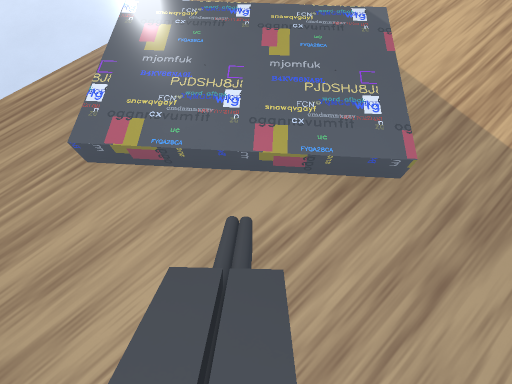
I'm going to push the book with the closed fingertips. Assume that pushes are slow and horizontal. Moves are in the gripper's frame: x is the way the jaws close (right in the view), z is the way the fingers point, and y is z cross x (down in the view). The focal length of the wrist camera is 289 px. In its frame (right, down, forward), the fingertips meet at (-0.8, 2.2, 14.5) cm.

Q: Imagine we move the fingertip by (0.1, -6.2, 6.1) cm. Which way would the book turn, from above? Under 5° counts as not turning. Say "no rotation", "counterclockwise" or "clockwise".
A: no rotation

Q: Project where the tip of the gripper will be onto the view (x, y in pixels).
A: (248, 102)

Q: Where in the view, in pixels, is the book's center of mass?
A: (248, 78)

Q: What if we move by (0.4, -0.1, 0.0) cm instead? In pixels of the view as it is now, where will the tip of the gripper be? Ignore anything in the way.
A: (247, 234)

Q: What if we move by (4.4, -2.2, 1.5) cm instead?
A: (325, 186)
